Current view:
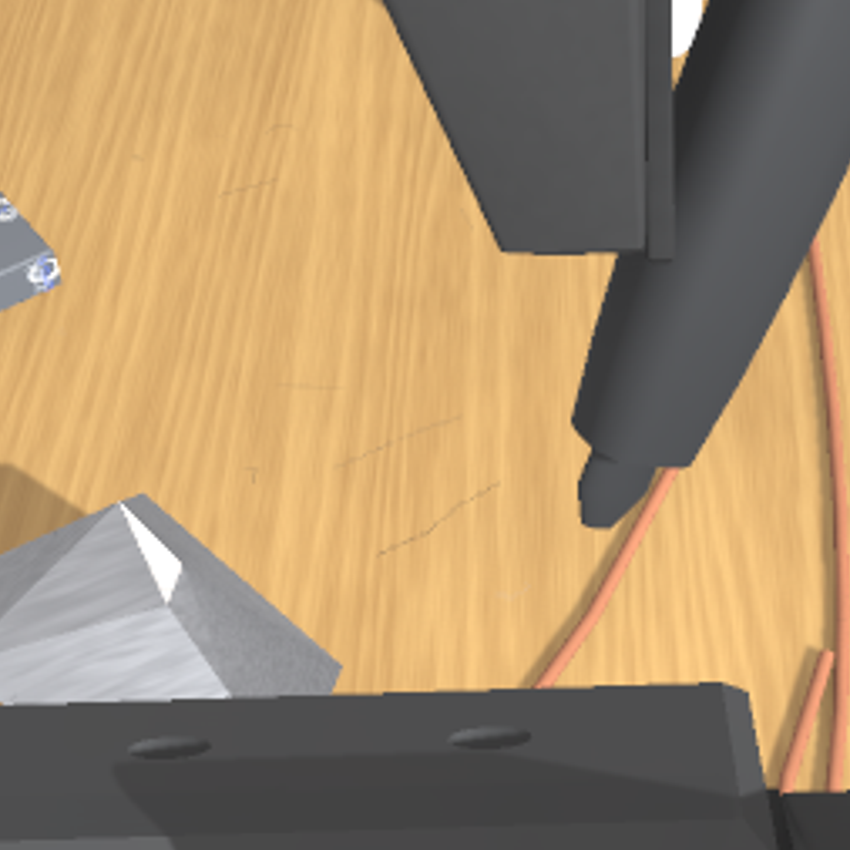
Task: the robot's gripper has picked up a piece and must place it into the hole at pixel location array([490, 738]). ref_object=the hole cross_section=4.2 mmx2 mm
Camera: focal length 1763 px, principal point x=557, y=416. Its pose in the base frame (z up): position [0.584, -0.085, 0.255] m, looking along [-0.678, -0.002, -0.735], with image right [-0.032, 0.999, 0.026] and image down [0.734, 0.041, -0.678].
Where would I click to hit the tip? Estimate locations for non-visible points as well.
x=596, y=524

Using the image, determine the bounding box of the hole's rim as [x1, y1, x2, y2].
[449, 727, 531, 749]

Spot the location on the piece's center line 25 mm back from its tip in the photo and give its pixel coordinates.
x=814, y=3

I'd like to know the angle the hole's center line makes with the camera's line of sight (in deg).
58°

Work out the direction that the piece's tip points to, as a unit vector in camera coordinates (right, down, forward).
[-0.34, 0.85, 0.40]

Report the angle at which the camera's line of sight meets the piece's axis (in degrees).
63°

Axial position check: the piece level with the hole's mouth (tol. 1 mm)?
no

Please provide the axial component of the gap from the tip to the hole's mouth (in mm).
13 mm

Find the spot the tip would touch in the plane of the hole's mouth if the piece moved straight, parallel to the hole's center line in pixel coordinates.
x=604, y=765

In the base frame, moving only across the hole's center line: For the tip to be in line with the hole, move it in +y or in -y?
-y

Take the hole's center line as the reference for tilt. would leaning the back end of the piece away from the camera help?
yes

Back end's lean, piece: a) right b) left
a

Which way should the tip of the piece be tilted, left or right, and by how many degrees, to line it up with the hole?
Right, 22 degrees

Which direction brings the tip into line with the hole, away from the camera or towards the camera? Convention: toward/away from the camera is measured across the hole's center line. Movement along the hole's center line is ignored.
away

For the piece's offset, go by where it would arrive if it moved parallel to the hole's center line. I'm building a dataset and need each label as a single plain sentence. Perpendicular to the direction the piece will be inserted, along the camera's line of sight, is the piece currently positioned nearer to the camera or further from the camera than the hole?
It is positioned nearer to the camera.

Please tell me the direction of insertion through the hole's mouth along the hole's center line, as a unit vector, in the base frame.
[0.42, 0.08, -0.90]

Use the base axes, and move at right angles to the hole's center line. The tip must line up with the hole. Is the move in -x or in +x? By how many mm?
-x, 2 mm

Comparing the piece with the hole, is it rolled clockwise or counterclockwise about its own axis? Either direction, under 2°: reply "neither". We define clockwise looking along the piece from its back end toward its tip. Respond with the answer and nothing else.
counterclockwise

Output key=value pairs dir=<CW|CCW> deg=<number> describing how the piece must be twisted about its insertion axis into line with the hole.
dir=CW deg=26

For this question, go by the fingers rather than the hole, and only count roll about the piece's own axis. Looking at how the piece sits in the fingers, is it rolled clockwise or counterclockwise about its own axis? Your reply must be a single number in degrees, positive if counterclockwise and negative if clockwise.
25

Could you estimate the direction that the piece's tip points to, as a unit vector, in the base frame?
[0.36, -0.30, -0.88]

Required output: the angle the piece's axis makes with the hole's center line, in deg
22°
